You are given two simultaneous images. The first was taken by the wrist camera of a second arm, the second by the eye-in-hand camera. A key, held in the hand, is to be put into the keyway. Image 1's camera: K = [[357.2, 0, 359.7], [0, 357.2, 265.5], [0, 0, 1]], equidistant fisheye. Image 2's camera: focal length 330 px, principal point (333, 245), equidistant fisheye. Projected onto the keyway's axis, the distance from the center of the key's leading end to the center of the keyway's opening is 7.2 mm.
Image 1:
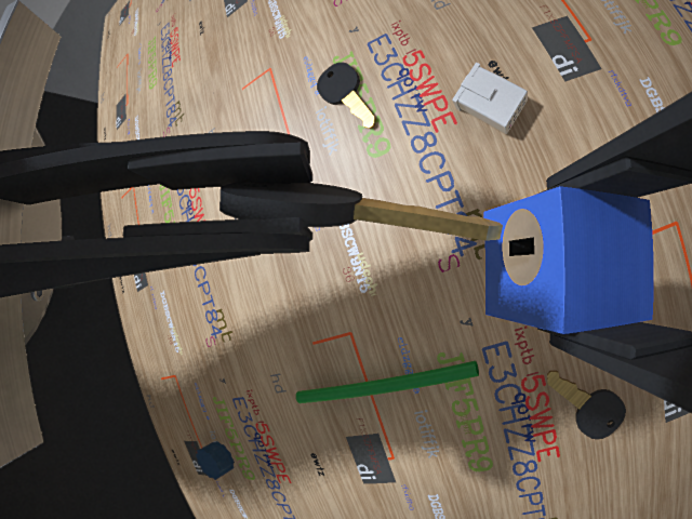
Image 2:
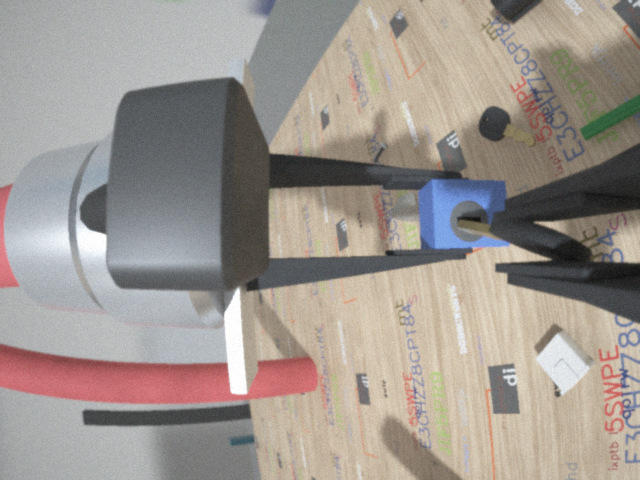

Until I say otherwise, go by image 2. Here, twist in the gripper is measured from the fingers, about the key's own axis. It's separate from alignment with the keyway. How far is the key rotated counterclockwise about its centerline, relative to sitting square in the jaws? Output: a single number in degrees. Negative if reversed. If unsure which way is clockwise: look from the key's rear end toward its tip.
-19

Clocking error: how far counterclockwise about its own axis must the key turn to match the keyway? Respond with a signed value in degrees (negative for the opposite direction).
20

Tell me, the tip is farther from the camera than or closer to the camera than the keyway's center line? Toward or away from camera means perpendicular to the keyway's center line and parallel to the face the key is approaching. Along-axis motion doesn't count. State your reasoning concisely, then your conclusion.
Image 2: tip at (463, 226), keyway at (469, 221)
Image 1: tip at (499, 230), keyway at (521, 247)
Let g be the gap along the axis, d the offset away from image 2's camera, and s the offset downward in image 2
s ≈ 1.3 mm
In image 2 it looks -2.2 mm out along the axis: 0.35 g + 0.94 d - 0.02 s = -2.2
In image 1 it looks 3.6 mm out along the axis: 0.84 g + 0.53 d + 0.15 s = 3.6
Solving: g = 7.2 mm, d = -5.0 mm
Answer: Closer

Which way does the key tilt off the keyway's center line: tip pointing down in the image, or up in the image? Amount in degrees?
12° up

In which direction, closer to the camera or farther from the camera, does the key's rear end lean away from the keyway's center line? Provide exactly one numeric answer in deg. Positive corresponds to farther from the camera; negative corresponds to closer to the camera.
10

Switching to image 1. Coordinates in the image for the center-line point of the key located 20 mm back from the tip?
(377, 210)

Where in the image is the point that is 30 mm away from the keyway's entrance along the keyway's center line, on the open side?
(355, 246)

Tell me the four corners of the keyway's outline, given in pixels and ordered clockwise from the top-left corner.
(509, 240), (534, 236), (534, 254), (509, 256)

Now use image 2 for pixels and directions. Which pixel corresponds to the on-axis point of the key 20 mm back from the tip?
(502, 234)

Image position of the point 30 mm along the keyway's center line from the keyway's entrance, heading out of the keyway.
(509, 210)

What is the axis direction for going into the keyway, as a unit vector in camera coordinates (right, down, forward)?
[0.07, 0.02, 1.00]

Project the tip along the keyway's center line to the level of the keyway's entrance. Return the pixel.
(456, 228)

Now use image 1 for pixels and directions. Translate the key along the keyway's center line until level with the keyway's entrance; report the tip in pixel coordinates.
(535, 231)
